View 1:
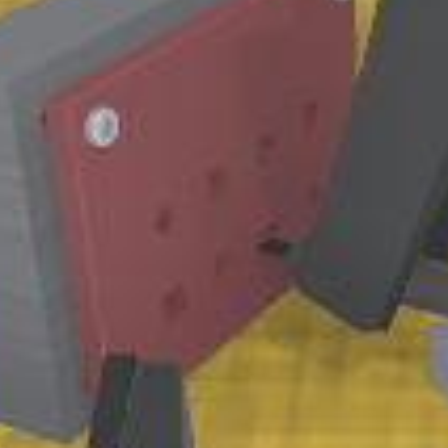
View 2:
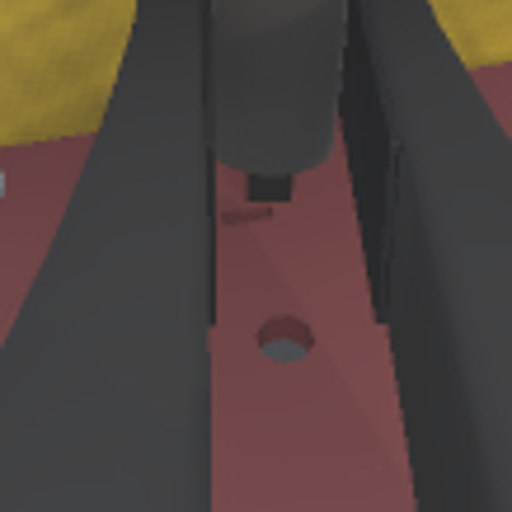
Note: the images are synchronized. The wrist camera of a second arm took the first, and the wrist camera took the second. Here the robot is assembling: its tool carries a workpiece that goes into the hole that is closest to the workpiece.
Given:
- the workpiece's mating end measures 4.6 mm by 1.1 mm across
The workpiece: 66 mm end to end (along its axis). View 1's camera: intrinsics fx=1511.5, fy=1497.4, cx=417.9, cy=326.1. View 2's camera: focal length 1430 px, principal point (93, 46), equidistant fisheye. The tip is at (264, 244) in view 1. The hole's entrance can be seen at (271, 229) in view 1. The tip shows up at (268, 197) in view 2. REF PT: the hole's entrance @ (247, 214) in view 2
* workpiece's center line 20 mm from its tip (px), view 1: (367, 270)
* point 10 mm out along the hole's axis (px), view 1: (321, 242)
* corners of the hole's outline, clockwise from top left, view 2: (219, 212), (270, 203), (274, 217), (223, 226)
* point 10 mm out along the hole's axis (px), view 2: (249, 148)
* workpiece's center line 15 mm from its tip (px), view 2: (274, 95)
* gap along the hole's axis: 0 mm
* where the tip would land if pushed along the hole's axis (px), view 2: (268, 198)
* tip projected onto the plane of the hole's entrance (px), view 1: (263, 244)

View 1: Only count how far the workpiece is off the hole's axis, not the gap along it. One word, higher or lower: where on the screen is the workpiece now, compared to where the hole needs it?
lower

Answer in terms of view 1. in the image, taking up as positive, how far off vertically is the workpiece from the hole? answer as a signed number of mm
-3 mm

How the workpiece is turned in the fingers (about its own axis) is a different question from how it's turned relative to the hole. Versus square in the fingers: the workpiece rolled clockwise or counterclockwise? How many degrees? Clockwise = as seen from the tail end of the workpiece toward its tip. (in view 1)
Can't tell exactly from this view: probably between 10.0° clockwise and 20.0° counterclockwise. A closer look or another angle would help.

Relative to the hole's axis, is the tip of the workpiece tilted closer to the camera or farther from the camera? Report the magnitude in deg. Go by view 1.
0.0°

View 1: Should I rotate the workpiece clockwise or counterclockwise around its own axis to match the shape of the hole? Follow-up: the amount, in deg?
Unclear from this view: somewhere between 1.0° counterclockwise and 30.0° counterclockwise. A closer look or another angle would help.

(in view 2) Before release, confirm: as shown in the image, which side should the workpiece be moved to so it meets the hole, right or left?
Left

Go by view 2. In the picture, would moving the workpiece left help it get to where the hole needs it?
Yes
